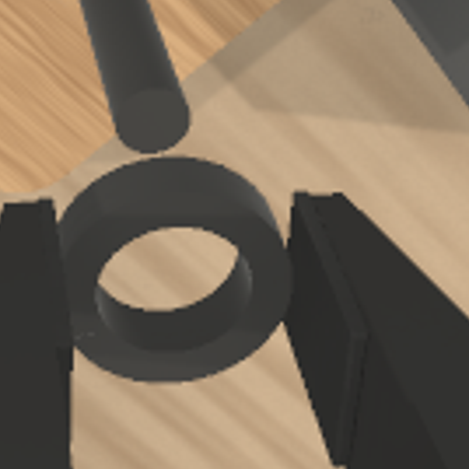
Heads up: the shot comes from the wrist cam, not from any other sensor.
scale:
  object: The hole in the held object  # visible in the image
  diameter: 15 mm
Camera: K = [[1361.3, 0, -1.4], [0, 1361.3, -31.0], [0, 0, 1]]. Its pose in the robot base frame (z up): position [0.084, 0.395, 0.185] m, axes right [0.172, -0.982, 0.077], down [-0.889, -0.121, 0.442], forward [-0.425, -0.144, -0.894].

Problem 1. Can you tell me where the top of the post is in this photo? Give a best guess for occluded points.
(152, 121)
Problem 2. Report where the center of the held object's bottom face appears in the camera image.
(164, 250)
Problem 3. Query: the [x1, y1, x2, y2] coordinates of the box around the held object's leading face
[50, 155, 277, 339]
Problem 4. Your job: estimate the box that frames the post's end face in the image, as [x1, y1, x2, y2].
[114, 88, 190, 153]
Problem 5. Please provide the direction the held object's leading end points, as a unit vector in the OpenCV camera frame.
[-0.04, -0.43, 0.90]
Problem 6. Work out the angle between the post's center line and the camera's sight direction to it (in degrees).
34°
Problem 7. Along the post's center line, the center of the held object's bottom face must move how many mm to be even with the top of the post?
18.2 mm
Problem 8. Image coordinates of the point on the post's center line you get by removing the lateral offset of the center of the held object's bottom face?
(185, 221)
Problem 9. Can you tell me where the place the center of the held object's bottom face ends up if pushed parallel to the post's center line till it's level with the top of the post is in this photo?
(134, 148)
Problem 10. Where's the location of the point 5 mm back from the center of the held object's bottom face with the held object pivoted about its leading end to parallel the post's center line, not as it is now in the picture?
(173, 283)
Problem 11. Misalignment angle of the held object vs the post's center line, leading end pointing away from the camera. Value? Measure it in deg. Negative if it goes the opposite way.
1
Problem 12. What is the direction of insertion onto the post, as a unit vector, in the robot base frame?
[0.00, 0.00, -1.00]
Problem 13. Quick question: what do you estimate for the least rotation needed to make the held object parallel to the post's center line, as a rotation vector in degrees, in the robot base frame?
[2, 0, 0]
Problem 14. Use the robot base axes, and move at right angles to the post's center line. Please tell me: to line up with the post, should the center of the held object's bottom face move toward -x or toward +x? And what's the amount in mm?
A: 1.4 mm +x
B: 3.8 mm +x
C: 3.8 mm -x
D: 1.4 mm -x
B
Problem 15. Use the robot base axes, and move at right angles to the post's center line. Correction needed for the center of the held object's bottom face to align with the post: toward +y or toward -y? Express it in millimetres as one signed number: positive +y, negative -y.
-1.3
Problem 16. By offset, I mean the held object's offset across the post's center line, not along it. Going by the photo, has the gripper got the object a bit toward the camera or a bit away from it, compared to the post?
A bit away from the camera, 2.8 mm.
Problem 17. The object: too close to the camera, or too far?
Too far
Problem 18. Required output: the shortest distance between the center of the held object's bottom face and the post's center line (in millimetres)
4.0 mm
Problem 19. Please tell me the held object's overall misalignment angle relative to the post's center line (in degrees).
2°
